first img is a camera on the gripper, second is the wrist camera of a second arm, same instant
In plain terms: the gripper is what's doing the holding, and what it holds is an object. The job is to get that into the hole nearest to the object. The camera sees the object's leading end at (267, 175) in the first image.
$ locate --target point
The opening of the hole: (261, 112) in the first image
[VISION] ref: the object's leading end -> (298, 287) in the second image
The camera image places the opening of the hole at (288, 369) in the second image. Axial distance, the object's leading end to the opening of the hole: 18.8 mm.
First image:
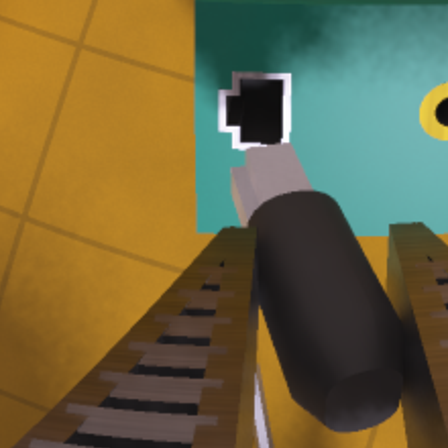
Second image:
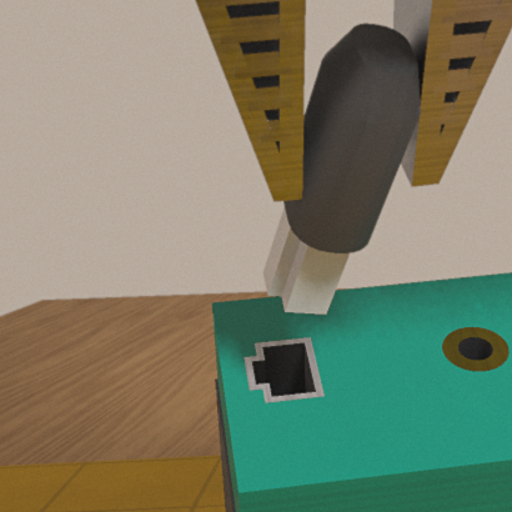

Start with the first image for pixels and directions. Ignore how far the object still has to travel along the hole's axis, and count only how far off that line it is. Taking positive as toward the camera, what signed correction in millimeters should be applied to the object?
+2 mm
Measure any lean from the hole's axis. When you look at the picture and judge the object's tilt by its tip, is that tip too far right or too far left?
The tip is too far left.
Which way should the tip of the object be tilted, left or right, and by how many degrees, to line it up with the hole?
Right, 15 degrees
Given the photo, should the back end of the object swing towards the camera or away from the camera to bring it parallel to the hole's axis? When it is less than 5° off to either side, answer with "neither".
Towards
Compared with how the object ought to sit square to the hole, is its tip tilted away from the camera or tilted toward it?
Toward it
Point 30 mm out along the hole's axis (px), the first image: (253, 203)
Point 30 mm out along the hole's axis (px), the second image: (285, 223)
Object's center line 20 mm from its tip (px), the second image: (334, 189)
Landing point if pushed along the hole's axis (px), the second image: (300, 375)
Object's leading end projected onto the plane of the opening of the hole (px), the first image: (270, 122)
